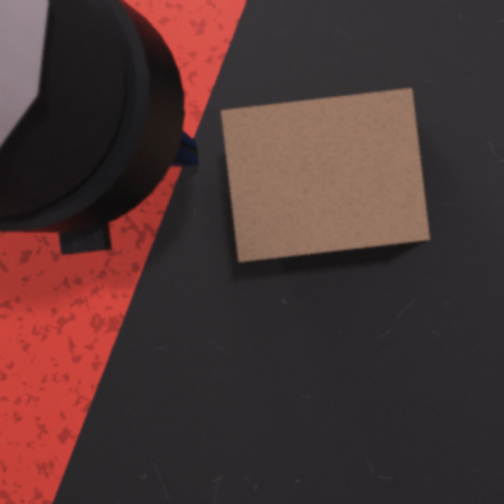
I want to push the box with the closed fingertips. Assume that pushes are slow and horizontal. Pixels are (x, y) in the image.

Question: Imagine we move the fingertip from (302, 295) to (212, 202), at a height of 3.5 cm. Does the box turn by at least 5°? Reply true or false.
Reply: true
